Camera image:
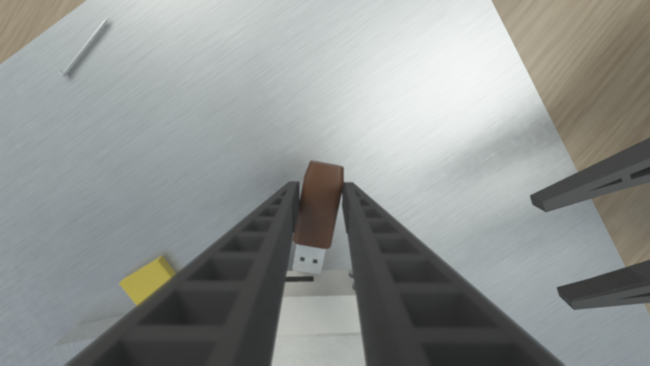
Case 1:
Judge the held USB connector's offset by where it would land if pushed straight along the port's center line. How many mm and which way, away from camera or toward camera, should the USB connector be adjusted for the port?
2.2 mm toward the camera.

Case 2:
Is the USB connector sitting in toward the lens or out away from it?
out

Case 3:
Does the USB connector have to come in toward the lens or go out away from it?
in

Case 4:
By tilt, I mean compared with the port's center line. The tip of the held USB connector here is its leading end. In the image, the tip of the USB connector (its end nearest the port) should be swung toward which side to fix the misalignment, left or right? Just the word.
right

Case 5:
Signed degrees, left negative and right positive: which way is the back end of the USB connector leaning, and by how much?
+10.1°

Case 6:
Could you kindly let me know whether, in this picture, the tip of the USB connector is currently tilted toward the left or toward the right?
The tip is tilted toward the left.

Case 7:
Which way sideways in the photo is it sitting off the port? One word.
right

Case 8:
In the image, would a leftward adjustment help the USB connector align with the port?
Yes
